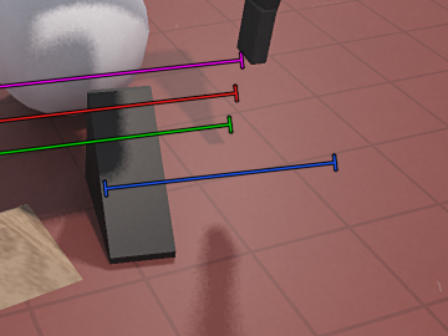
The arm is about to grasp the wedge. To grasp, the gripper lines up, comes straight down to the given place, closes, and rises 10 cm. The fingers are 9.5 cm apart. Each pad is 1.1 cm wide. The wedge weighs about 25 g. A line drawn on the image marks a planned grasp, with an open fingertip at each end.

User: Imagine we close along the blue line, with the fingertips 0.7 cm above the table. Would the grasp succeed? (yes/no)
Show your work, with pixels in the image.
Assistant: Open fingertips: (105, 188) and (334, 162)
Way in: a finger hits the wedge at (101, 120).
Answer: no
